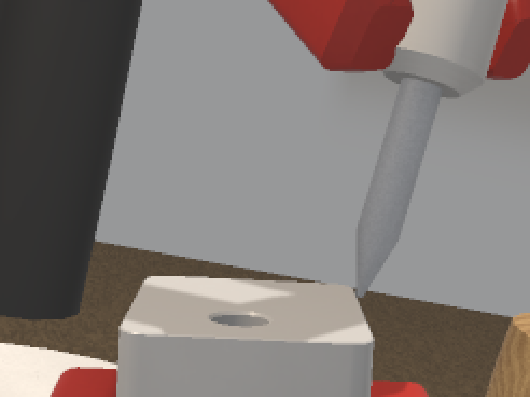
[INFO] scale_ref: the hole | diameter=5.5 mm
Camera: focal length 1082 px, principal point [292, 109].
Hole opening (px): [240, 318]
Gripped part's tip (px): [359, 297]
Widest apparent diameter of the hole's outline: 58 px
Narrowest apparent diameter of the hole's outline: 14 px
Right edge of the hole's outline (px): [269, 320]
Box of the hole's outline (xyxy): [211, 311, 269, 325]
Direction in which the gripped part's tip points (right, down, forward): [-0.30, 0.94, -0.14]
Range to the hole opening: 10.3 cm
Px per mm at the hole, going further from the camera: 2.6

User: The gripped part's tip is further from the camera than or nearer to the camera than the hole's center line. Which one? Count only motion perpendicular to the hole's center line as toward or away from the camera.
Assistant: Further

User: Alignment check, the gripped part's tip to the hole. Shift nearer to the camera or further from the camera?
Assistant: Nearer

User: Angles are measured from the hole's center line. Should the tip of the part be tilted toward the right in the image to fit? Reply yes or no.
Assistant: yes

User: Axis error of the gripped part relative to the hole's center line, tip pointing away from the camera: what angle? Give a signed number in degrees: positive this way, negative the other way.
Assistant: -11

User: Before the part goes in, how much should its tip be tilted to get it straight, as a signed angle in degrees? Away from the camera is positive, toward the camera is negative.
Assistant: +11°
